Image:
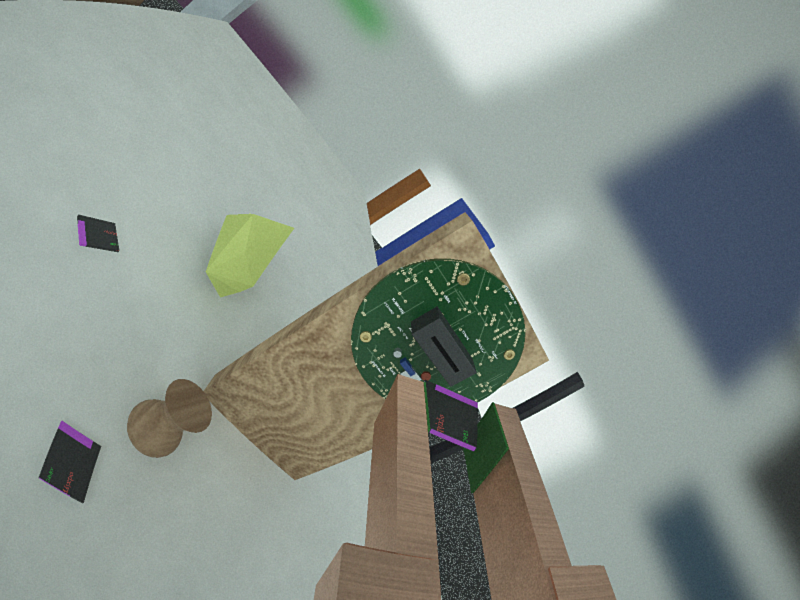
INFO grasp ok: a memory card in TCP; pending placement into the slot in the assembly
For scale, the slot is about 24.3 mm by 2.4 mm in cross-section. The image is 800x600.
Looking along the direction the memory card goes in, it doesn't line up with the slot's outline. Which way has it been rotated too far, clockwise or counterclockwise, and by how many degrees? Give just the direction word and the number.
counterclockwise 35
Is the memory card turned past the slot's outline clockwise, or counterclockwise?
counterclockwise
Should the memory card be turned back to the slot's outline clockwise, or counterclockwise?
clockwise
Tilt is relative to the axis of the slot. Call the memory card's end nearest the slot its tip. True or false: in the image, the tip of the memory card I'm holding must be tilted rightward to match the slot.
False
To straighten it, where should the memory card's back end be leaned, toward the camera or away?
It should be leaned away from the camera.
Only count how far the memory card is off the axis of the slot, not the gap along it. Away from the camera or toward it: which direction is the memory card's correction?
Away from the camera.
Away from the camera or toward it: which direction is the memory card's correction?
Away from the camera.
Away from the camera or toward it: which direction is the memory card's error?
Toward the camera.
